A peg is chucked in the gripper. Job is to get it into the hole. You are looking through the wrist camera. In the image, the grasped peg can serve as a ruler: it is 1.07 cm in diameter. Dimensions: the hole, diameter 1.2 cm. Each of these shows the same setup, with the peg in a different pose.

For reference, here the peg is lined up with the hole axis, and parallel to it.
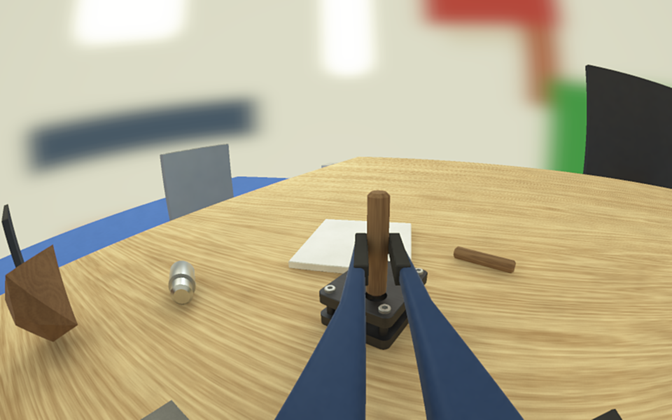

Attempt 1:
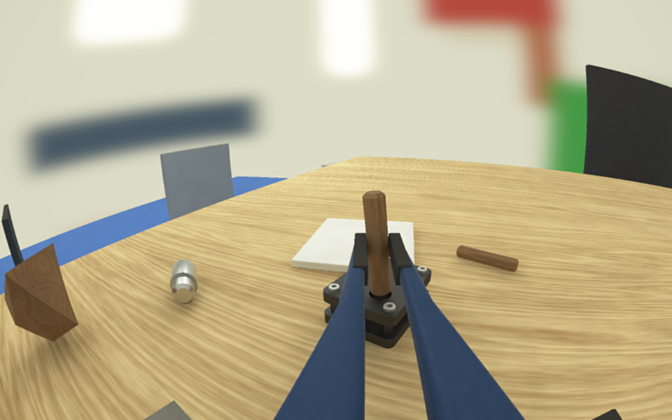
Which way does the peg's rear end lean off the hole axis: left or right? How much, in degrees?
Left, 5.2°
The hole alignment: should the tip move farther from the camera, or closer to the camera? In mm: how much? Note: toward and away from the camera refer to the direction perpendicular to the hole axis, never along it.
Closer, 0.4 mm
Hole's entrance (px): (380, 293)
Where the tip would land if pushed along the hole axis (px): (380, 293)
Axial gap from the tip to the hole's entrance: 0.5 mm

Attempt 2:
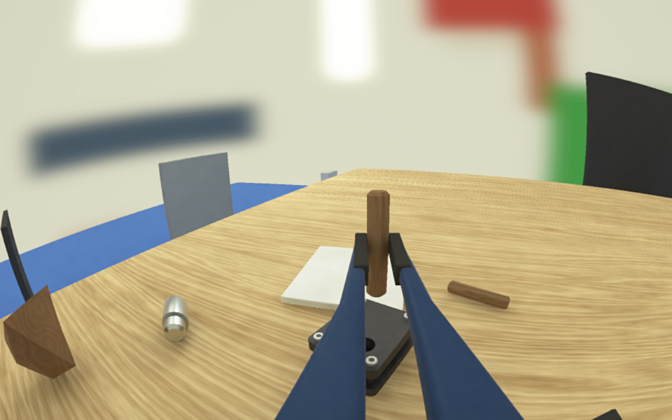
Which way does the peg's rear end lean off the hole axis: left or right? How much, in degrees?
Left, 0.2°
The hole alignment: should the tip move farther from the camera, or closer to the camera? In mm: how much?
Closer, 11.3 mm
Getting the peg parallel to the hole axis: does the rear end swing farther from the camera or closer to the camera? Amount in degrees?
Closer, 2.4°
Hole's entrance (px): (364, 344)
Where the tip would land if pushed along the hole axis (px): (374, 331)
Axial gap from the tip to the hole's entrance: 25.7 mm

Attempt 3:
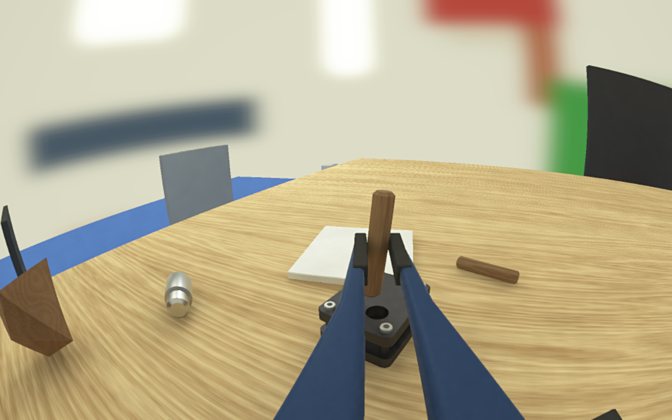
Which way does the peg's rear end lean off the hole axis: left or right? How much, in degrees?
Right, 6.0°
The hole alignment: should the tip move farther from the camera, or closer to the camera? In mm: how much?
Closer, 6.3 mm
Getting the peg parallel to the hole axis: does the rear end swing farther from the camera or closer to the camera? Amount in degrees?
Closer, 4.1°
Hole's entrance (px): (377, 312)
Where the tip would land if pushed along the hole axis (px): (370, 305)
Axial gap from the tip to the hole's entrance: 7.3 mm

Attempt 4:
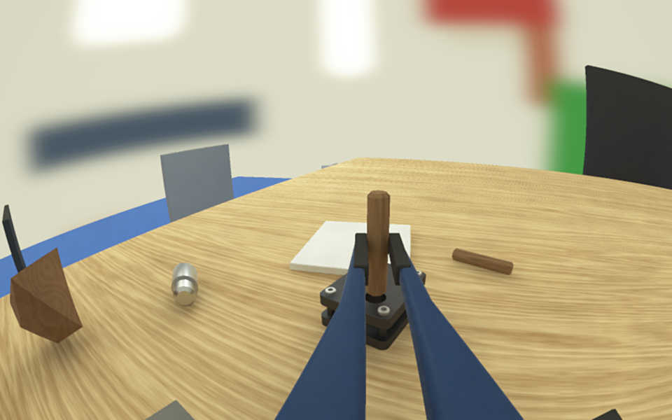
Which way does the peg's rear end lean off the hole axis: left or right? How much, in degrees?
0.0°
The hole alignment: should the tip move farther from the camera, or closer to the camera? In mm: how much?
Farther, 2.6 mm
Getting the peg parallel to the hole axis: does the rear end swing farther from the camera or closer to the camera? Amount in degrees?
0.0°
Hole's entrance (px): (375, 297)
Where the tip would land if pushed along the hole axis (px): (375, 299)
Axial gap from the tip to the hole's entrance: 4.6 mm

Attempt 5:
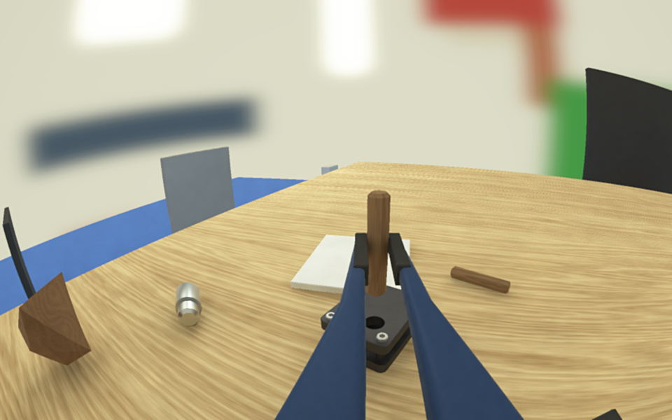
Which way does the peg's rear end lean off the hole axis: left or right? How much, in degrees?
Right, 0.4°
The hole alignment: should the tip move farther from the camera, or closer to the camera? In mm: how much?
Closer, 0.1 mm
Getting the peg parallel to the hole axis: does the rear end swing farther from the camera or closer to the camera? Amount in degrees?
0.0°
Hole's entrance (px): (374, 322)
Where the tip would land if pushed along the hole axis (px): (374, 322)
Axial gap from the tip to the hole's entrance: 20.5 mm

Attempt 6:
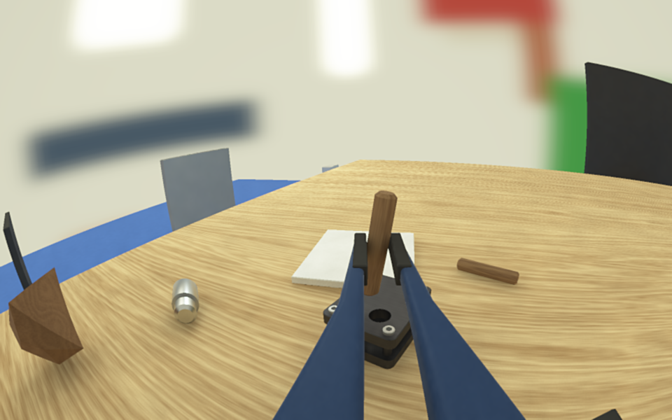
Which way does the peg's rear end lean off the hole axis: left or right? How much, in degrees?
Right, 9.2°
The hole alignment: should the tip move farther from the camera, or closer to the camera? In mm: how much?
Closer, 5.1 mm
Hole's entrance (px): (379, 315)
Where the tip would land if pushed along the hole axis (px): (368, 309)
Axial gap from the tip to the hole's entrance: 11.6 mm

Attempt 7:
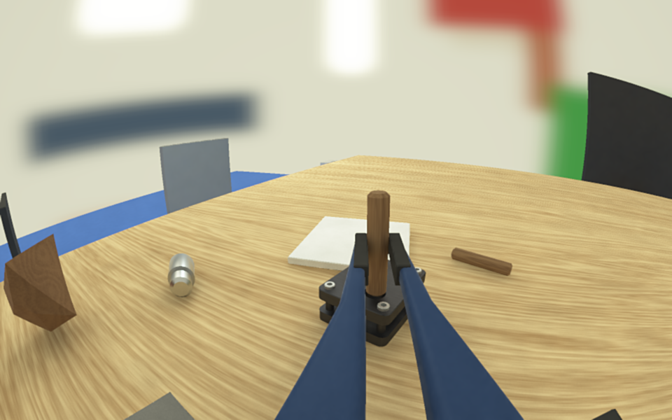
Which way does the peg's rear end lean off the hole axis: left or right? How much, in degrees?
Left, 2.0°
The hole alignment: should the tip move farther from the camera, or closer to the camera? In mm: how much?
Farther, 2.4 mm
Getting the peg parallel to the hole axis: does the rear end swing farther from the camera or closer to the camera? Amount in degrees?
Closer, 0.1°
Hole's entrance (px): (374, 292)
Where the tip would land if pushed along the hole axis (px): (375, 295)
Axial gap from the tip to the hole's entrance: 1.7 mm
